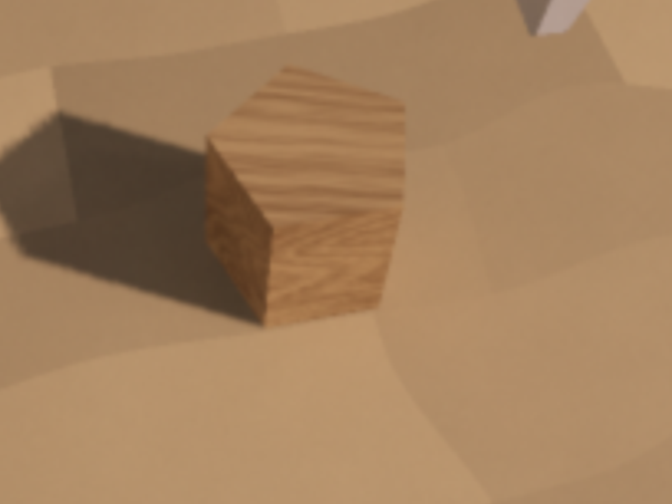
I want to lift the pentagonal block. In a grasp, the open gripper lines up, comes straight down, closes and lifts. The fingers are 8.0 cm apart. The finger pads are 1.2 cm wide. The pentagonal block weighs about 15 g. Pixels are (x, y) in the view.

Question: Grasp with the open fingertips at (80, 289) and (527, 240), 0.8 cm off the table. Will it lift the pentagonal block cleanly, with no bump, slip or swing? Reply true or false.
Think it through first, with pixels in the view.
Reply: Way in: clear.
The fingers overlap it by 2.5 cm from their tips.
Width at the pads: 3.0 cm
Once gripped, the pads press on it about 20° from head-on.
Weight: about 15 g
Center of mass: (308, 201), 0.8 cm horizontally from the middle of where it's gripped
The pads can hold that.
Answer: true
